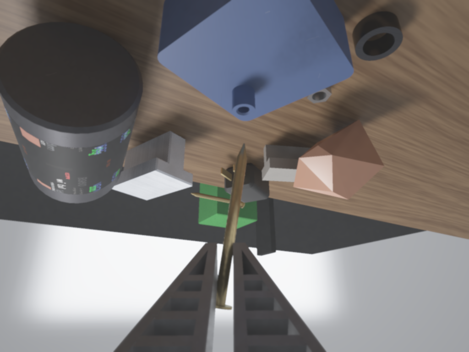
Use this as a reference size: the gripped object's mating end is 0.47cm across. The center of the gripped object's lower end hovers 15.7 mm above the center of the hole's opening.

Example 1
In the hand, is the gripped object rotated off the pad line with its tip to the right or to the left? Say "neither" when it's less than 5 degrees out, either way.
right
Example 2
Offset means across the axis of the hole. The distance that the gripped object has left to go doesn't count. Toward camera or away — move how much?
3 mm toward the camera.
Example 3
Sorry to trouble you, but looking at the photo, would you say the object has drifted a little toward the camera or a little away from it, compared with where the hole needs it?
away
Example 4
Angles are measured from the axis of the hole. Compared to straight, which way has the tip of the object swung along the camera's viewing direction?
Toward the camera
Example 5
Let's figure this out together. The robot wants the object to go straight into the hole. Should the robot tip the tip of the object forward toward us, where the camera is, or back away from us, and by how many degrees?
Back away from us, 6.6 degrees.
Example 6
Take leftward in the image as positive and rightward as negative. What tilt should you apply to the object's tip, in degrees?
9.2°
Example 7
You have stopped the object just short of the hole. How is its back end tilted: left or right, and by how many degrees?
Left, 9.2°
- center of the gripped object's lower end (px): (244, 143)
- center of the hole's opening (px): (243, 111)
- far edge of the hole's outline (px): (243, 114)
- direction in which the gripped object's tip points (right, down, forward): [0.15, -0.95, 0.28]
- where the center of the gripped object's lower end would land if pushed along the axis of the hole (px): (243, 114)
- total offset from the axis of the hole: 3 mm
